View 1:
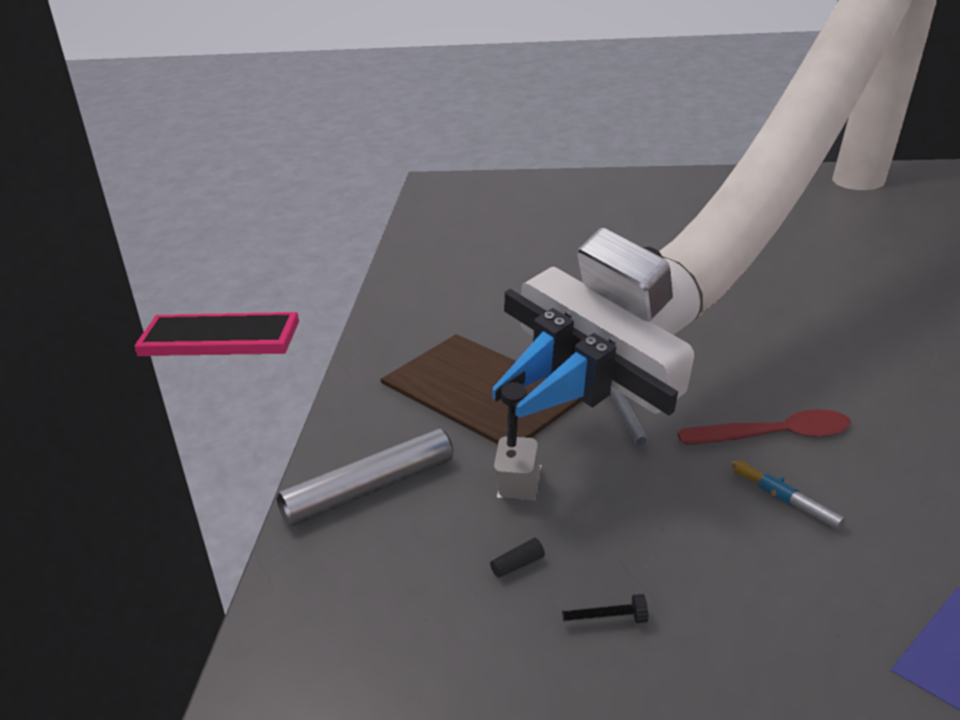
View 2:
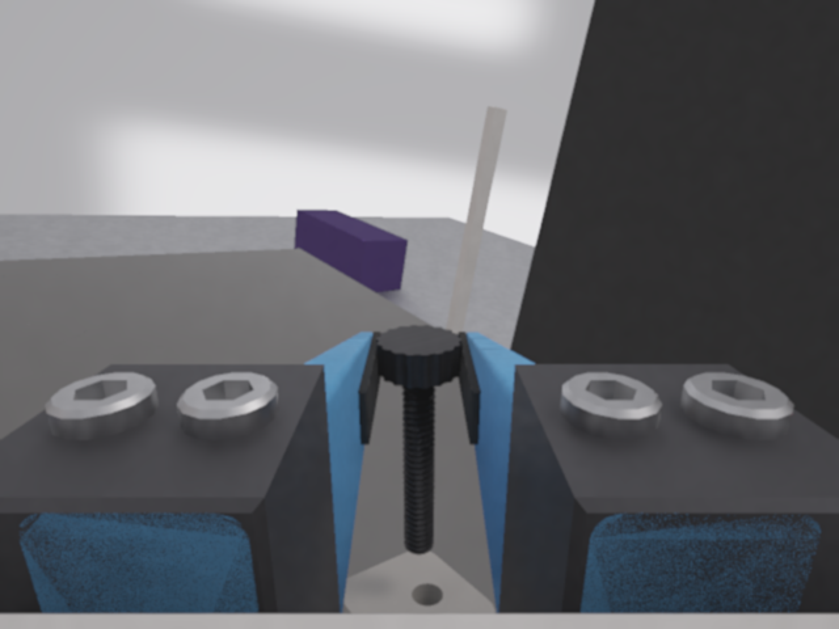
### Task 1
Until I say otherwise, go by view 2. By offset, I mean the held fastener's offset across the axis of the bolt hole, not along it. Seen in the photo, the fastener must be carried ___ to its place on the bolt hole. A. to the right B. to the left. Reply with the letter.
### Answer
A
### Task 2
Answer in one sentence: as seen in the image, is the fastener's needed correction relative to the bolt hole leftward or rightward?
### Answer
Its needed correction is rightward.
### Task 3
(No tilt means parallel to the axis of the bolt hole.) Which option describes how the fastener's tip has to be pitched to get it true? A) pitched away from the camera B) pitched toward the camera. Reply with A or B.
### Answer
B
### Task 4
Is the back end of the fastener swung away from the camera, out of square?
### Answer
No
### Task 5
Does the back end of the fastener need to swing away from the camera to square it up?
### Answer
Yes
